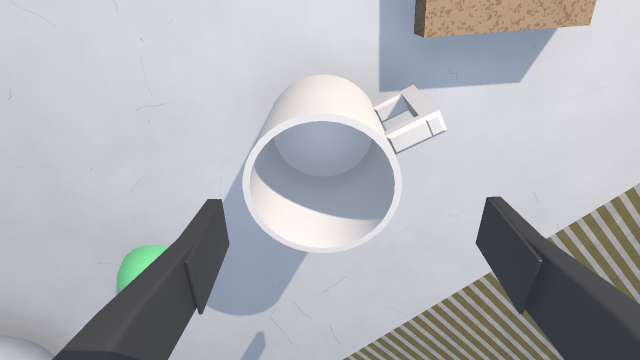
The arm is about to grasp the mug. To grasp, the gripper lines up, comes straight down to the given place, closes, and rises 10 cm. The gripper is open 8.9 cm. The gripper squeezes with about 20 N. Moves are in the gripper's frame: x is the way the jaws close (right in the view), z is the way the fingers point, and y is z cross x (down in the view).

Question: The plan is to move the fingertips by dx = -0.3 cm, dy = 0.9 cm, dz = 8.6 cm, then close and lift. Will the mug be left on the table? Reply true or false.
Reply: true

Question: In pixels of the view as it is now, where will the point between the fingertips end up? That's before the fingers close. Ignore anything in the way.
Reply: (337, 150)

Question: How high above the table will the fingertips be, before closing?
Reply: 5.1 cm

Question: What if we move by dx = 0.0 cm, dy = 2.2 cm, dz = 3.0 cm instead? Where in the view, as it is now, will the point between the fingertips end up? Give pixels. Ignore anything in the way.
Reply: (347, 223)

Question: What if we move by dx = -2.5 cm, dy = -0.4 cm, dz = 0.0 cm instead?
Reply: (281, 213)
